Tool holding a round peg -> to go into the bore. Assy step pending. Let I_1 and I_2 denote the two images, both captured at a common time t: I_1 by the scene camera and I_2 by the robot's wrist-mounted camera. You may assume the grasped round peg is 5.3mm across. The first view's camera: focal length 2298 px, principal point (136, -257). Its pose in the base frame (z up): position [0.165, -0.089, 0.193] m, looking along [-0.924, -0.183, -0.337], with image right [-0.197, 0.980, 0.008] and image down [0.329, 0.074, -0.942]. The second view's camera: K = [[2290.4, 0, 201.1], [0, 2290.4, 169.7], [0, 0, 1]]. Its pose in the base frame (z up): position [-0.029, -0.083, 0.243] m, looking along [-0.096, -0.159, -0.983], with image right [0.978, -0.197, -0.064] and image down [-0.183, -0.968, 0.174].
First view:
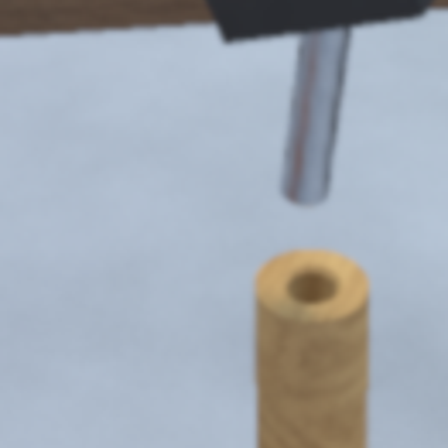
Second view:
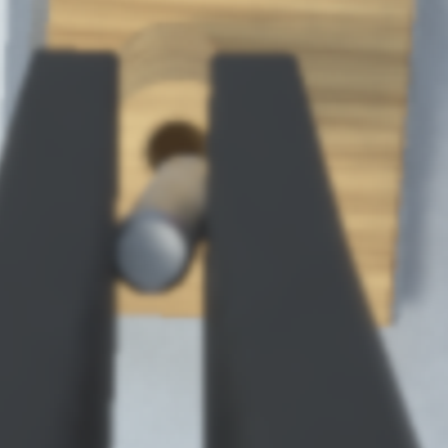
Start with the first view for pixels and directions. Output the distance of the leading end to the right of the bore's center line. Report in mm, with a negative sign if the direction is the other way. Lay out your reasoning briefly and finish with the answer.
Leading end at (303, 196), bore at (311, 284)
Gap along the axis ≈ 11.5 mm
Pushed straight in, it lands at (303, 284)
Its miss has a component of 8.0 px to the left
Scale that way ≈ 9.29 px/mm
Offset = 8.0 / 9.29 = 0.9 mm
Final answer: -0.9
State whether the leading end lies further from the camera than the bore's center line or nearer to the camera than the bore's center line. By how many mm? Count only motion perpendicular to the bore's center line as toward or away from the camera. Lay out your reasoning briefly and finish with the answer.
Leading end at (303, 196), bore at (311, 284)
Gap along the axis ≈ 11.5 mm
Pushed straight in, it lands at (303, 284)
Its miss has a component of 0.6 px nearer to the camera
Scale that way ≈ 5.84 px/mm
Offset = 0.6 / 5.84 = 0.1 mm
Final answer: nearer, 0.1 mm
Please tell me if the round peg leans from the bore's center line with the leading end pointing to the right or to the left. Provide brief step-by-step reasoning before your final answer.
Leading end at (303, 196)
10 mm back along its center line: (314, 116)
If it were straight, that would be at (302, 117)
The difference has a component of 11.6 px to the right
At about 9.63 px/mm, that's 11.6 / 9.63 = 1.2 mm
Its rear end leans asin(1.2 / 10) = 7° that way, so its leading end points to the left
Final answer: left
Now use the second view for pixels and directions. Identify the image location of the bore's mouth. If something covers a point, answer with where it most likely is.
(178, 153)
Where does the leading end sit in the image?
(186, 188)
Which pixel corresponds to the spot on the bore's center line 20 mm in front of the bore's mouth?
(184, 199)
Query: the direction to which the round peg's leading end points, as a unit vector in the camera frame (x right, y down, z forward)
[0.04, -0.08, 1.00]
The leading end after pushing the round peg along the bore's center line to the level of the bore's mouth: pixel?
(183, 162)
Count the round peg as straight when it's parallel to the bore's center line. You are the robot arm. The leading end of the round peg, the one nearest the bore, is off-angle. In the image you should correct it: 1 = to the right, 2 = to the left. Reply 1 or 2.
2
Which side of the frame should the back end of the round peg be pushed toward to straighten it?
Right
